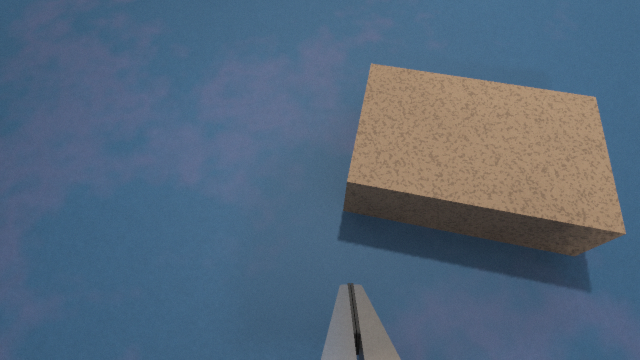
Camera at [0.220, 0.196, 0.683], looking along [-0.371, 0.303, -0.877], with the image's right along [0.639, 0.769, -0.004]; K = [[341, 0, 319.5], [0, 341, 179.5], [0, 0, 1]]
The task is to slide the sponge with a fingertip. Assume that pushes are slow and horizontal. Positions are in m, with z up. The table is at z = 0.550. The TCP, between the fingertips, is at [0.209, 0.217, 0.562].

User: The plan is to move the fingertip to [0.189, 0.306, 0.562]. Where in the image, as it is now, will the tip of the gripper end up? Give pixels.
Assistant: [468, 124]

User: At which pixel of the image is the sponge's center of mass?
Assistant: [467, 154]

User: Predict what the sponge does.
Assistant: It slides, and turns clockwise by about 20° (seen from above).
